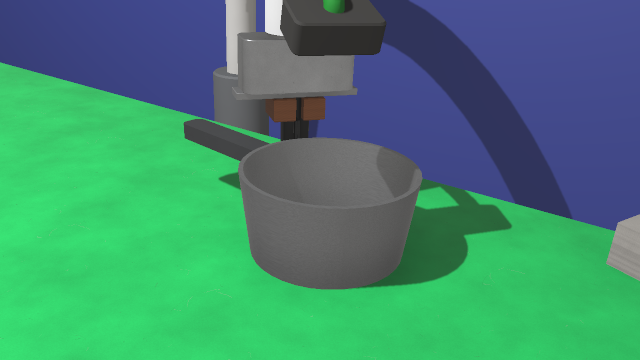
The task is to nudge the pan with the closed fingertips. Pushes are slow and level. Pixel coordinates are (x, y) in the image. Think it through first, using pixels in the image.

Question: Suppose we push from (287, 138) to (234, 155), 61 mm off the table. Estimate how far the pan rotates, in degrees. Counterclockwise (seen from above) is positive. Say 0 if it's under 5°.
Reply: Center of mass: (321, 214)
Looking along the push, its line passes 73 mm right of the center of mass.
Pushing on the right turns it counterclockwise.
Answer: 27
